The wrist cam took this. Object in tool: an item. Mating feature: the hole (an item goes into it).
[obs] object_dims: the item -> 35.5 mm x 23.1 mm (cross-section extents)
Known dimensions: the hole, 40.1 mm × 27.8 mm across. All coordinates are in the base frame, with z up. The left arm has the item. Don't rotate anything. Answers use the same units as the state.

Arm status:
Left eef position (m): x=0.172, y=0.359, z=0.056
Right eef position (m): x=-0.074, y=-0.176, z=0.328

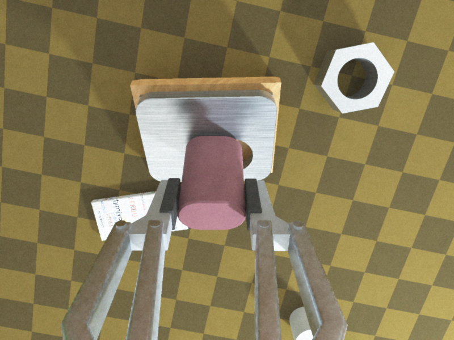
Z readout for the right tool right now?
0.328
